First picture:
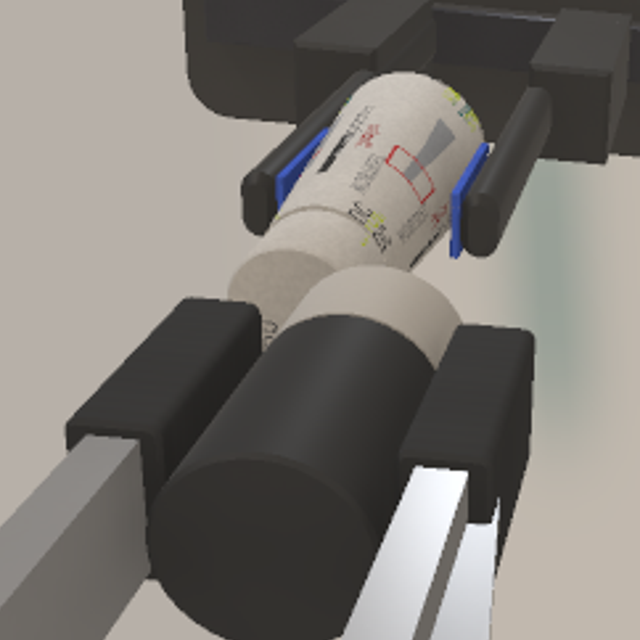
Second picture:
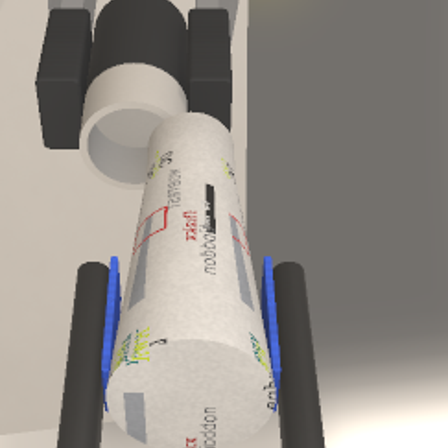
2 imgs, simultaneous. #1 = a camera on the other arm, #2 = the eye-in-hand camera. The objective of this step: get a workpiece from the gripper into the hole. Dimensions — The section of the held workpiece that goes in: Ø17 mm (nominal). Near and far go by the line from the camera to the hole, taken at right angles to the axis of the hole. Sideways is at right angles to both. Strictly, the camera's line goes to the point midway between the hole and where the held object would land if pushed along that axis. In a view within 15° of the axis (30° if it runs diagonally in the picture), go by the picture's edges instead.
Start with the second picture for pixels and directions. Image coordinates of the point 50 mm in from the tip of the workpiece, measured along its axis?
[190, 333]

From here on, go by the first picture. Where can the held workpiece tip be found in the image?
[293, 310]

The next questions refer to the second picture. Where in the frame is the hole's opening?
[133, 147]

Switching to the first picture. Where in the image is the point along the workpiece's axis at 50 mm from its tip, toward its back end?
[390, 179]

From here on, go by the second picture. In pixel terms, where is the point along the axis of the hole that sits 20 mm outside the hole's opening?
[129, 212]

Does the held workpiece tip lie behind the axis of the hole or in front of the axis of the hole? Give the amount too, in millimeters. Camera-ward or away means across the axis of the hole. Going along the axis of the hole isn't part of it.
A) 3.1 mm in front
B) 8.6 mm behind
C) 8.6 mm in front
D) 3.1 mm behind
A

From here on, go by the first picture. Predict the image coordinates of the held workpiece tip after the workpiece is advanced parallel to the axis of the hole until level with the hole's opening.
[285, 320]

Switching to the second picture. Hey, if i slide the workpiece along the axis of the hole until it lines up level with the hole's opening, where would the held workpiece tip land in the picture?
[190, 137]

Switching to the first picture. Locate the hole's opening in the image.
[380, 348]

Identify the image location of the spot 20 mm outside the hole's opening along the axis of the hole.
[417, 283]

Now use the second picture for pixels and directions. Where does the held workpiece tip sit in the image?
[190, 146]

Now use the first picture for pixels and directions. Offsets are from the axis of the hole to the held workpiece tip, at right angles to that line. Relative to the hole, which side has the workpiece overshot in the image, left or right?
Left

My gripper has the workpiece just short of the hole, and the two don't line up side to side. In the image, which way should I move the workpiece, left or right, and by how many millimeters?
Right, 11.3 mm
